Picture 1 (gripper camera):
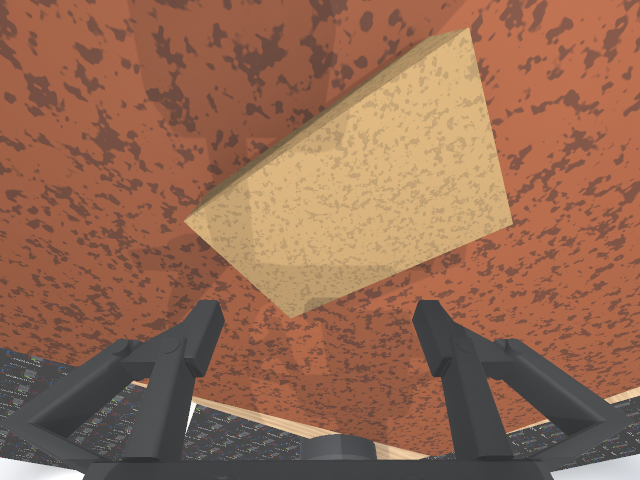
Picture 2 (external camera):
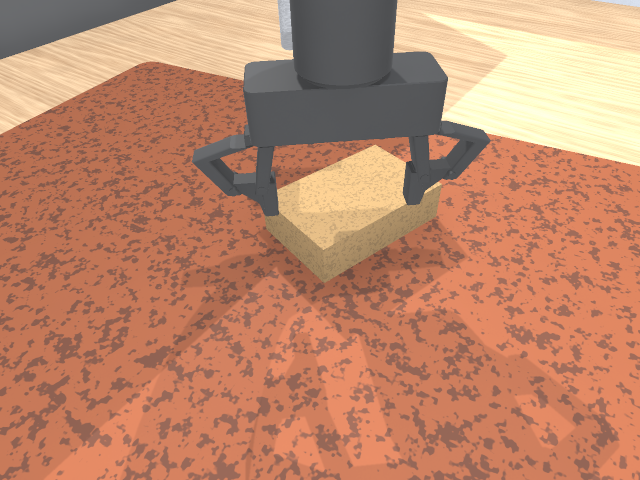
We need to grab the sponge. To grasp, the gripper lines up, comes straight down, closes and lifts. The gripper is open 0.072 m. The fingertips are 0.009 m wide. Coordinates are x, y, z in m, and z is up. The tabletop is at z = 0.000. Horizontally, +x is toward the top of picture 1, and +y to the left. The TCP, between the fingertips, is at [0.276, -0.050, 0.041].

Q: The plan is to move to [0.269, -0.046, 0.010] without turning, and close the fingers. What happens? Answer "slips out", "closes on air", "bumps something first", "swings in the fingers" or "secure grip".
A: slips out
